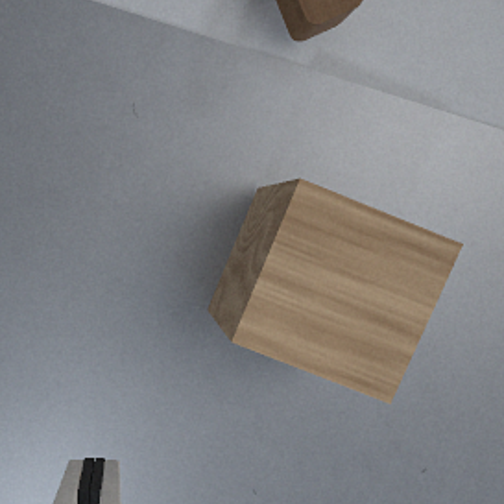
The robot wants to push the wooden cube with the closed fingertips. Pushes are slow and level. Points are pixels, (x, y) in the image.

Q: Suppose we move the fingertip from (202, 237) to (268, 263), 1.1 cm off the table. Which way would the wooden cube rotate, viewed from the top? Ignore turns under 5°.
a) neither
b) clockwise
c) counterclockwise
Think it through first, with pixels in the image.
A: In the image, it goes mostly right.
The center of mass is at (315, 282). Projected to the push's height, it's at (299, 276).
The push's line passes through the center of mass.
Pushing right, through the center of mass, slides it with almost no turn.
Answer: a
